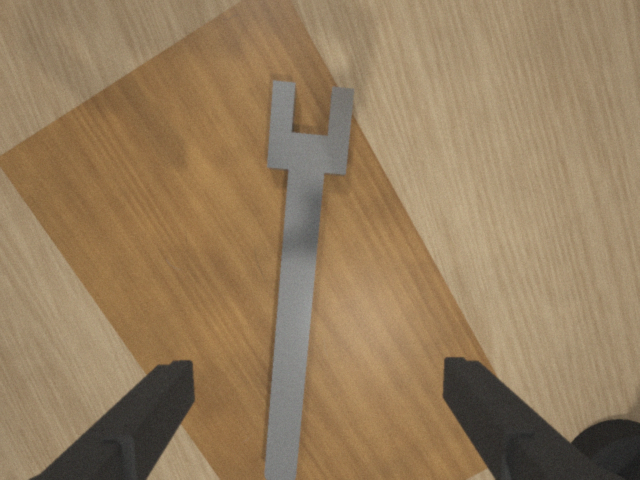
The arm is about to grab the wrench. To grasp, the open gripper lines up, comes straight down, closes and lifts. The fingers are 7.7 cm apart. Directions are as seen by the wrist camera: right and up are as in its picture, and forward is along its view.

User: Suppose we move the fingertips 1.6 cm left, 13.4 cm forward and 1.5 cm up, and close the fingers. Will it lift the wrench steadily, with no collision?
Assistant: Yes.

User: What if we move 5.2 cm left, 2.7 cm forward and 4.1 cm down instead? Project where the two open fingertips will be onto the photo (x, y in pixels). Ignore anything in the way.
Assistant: (91, 453) and (285, 450)
